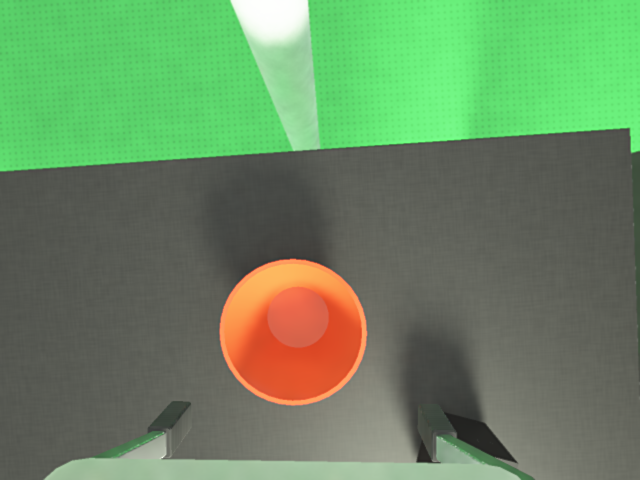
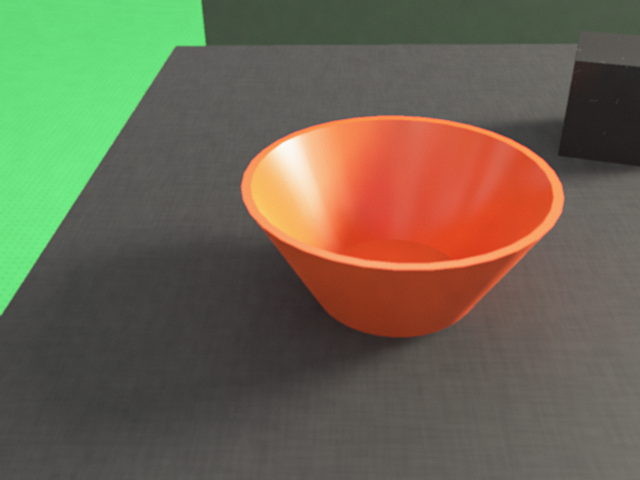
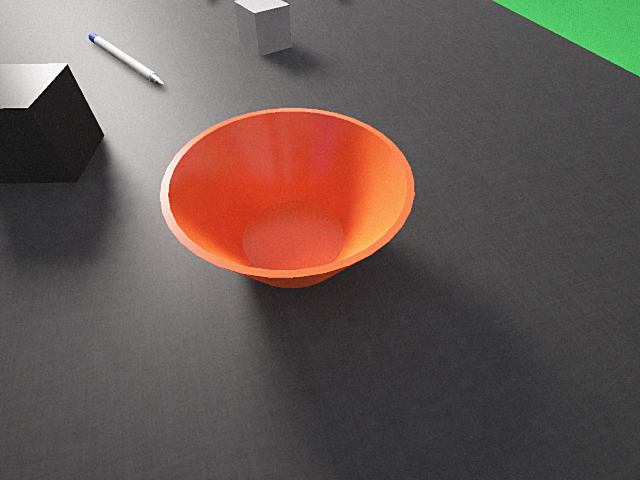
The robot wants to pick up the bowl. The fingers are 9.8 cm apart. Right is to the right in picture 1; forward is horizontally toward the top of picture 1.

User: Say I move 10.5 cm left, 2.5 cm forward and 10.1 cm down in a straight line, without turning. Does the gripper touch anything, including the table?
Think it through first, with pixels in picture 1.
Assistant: Path of the gripper's tip: (303, 416) to (174, 304)
Height above the table: 17.8 cm to 7.7 cm
Nothing is in the way.
Answer: No
